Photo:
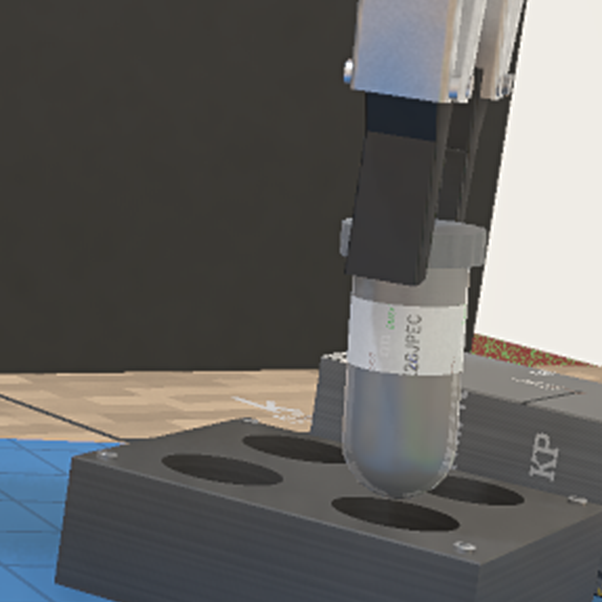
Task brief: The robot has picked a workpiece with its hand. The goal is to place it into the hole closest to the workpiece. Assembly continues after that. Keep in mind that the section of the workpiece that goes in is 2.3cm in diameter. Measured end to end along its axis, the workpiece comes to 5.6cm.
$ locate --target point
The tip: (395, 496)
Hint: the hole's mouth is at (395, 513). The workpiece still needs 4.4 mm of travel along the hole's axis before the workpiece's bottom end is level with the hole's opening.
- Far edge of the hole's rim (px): (397, 500)
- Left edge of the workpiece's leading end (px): (383, 495)
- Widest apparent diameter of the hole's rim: 131 px
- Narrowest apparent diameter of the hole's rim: 27 px
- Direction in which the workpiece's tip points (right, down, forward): [-0.04, 0.99, 0.13]
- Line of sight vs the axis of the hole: 78°
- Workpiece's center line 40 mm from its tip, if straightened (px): (425, 305)
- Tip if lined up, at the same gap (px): (398, 493)
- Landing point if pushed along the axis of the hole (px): (391, 516)
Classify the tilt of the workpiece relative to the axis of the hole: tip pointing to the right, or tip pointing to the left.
Right
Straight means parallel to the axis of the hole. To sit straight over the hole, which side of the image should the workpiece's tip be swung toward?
Left
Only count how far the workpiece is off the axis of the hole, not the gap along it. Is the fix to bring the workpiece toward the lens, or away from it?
Away from the lens, 3 mm.
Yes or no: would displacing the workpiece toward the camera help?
No
